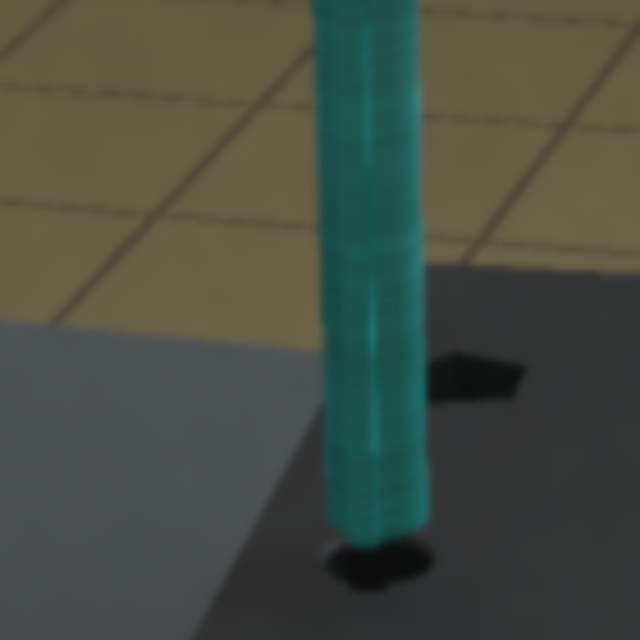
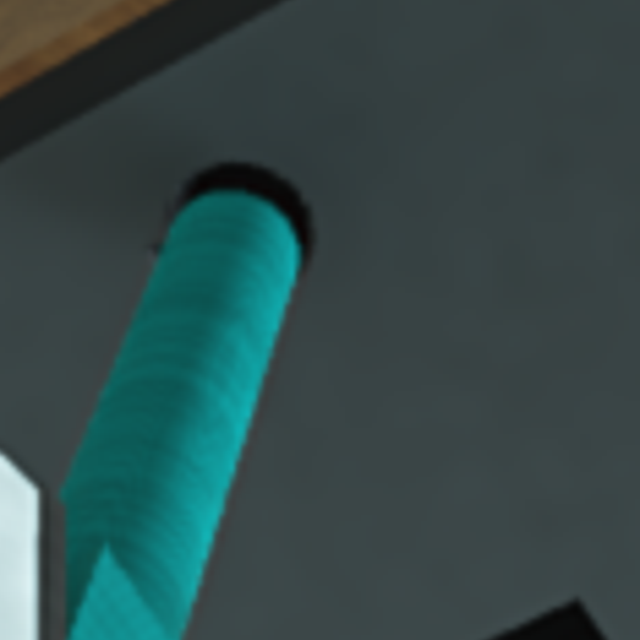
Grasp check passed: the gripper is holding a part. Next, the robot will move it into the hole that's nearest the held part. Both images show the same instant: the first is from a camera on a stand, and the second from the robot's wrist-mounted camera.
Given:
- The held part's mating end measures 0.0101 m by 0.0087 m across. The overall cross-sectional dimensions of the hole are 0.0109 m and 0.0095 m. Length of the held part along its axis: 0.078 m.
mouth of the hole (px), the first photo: (377,558)
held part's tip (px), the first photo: (377,520)
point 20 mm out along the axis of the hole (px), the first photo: (372,346)
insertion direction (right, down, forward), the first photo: [0.06, 0.90, 0.43]
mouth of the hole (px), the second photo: (238,230)
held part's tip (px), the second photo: (233,250)
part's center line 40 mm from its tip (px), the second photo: (125,545)
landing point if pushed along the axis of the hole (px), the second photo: (240,229)
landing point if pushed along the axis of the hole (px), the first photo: (377,557)
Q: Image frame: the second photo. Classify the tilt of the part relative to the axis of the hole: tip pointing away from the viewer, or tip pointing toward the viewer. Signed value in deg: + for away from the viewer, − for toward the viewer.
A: 0
